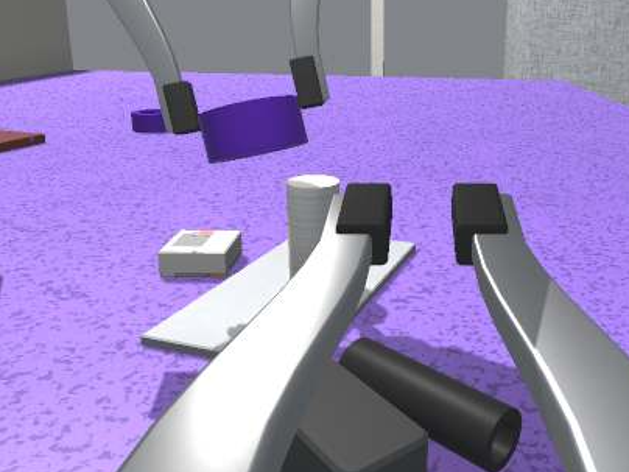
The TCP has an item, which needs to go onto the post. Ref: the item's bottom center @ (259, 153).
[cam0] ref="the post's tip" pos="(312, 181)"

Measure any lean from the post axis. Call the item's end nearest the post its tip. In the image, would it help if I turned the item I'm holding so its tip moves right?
No

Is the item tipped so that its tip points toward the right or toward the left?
Its tip points toward the right.

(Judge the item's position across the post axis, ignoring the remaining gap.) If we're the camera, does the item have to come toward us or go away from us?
away from us

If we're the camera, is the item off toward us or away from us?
toward us

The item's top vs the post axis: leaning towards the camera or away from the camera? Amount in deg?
Away, 14.1 degrees

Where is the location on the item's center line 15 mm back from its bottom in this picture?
(249, 108)

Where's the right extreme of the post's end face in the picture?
(339, 180)

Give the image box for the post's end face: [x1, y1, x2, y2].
[286, 174, 339, 188]

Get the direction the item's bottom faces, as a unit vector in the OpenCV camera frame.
[0.22, 0.97, 0.06]

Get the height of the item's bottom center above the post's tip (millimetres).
12 mm

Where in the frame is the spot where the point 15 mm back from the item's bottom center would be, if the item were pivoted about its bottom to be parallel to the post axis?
(257, 108)

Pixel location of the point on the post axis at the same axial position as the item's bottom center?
(312, 148)

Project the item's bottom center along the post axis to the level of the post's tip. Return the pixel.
(261, 187)
